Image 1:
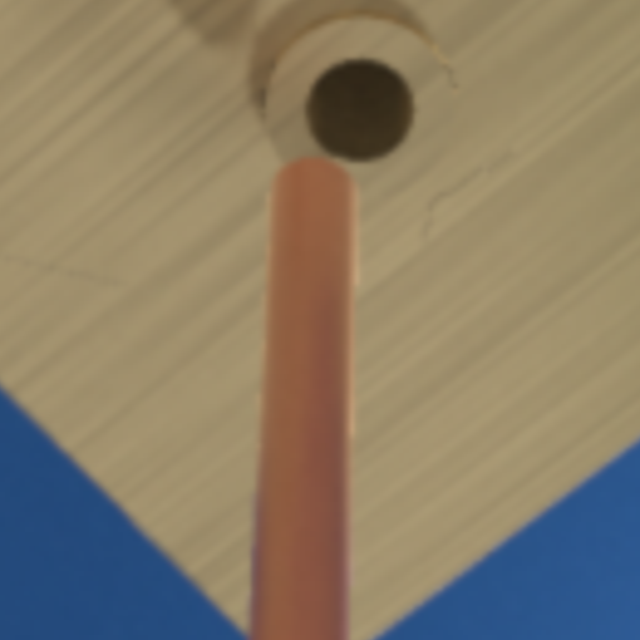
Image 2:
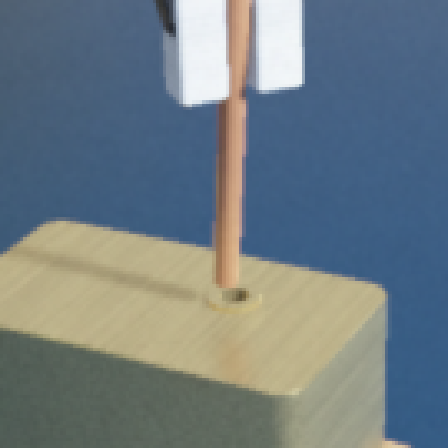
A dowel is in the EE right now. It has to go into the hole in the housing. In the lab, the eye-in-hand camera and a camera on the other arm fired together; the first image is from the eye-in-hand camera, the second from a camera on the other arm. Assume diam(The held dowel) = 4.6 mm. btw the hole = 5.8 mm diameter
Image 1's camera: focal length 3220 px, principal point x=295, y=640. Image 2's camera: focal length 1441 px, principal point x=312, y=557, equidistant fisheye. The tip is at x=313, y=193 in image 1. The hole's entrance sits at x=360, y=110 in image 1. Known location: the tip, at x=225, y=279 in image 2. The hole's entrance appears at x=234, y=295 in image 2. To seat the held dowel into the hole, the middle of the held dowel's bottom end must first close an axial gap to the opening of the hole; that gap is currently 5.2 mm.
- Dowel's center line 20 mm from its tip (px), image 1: x=305, y=441
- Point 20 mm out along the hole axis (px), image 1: x=371, y=248
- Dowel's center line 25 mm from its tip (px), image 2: x=229, y=174
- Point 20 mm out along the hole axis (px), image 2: x=230, y=199
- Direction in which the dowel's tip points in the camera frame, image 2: [-0.07, 0.59, 0.81]
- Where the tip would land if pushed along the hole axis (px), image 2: x=227, y=304
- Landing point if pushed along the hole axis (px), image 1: x=311, y=159
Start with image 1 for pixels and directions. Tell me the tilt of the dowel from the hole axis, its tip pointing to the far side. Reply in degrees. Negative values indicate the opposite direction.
-15
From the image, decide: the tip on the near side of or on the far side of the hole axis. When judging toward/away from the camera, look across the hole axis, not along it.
Far side
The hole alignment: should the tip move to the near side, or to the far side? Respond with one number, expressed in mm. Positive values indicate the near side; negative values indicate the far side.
2.5
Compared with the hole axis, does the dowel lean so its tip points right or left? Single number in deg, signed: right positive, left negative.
3
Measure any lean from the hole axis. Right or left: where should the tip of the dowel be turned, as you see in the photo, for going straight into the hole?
left
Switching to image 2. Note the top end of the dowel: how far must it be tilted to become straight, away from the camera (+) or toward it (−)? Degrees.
15°
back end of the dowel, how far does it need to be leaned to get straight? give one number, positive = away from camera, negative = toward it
+15°
